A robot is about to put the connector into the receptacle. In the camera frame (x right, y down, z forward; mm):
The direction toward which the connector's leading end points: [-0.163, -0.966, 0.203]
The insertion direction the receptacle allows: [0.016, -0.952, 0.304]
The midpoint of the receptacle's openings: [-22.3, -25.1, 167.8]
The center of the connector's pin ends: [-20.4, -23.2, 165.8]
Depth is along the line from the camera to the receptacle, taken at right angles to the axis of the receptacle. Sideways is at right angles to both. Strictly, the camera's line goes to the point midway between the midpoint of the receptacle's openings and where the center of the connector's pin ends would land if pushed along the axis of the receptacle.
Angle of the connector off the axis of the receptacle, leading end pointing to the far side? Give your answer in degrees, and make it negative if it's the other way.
-4
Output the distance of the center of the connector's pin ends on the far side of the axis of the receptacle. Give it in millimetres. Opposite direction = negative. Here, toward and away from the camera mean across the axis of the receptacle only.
-1.6
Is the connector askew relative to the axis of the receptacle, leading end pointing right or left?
Left
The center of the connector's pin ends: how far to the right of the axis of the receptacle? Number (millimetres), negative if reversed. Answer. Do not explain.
+1.7
